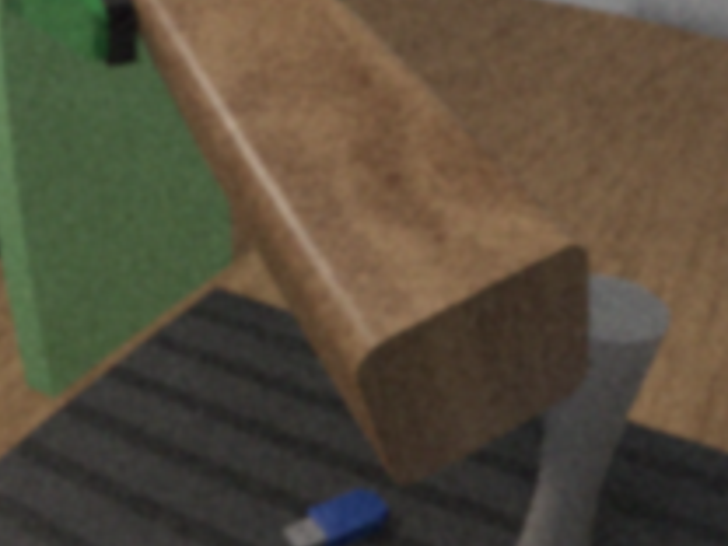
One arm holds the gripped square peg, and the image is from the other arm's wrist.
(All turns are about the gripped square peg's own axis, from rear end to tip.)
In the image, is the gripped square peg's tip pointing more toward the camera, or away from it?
toward
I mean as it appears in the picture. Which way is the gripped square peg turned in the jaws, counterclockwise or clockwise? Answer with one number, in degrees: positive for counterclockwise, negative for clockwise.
20
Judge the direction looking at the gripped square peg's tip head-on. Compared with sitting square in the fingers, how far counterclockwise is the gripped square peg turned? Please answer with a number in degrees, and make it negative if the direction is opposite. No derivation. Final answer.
20
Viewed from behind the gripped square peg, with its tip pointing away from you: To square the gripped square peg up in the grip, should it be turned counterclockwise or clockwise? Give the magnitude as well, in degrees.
20° counterclockwise
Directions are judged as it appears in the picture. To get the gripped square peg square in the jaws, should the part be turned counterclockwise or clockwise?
clockwise
